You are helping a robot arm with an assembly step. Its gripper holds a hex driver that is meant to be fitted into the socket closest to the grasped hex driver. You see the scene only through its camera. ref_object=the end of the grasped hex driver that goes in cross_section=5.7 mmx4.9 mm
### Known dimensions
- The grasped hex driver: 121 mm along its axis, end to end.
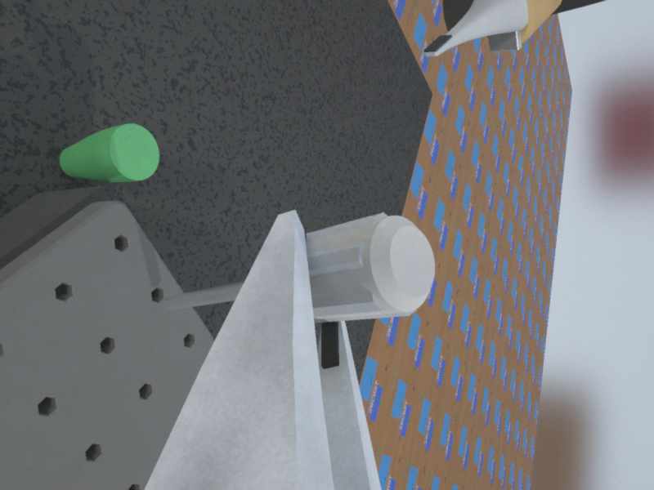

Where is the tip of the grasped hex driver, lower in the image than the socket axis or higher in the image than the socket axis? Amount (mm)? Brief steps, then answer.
Tip at (169, 303), socket at (158, 295)
Gap along the axis ≈ 7.7 mm
Pushed straight in, it lands at (157, 301)
Its miss has a component of 6.7 px down in the image
Scale that way ≈ 2.47 px/mm
Offset = 6.7 / 2.47 = 2.7 mm
So: Lower, 2.7 mm
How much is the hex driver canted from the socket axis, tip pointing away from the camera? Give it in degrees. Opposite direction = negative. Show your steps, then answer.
If it were straight, the hex driver would be seen about 39° from end-on
It's seen about 26° from end-on
Its rear end leans 39 - 26 = 13° toward the camera, so its tip points away from the camera
So: +13
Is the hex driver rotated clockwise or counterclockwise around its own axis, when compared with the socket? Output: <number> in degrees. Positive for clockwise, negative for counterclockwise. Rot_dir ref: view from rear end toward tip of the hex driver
-2
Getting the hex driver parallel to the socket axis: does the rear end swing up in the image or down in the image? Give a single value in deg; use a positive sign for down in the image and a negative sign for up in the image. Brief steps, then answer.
Tip at (169, 303)
50 mm back along its center line: (238, 291)
If it were straight, that would be at (263, 313)
The difference has a component of 19.1 px up in the image
At about 3.01 px/mm, that's 19.1 / 3.01 = 6.3 mm
Its rear end leans asin(6.3 / 50) = 7° that way, so its tip points down in the image
So: +7
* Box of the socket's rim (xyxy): [151, 287, 164, 302]
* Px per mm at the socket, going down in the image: 2.5
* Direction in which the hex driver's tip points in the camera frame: [-0.68, 0.16, 0.72]
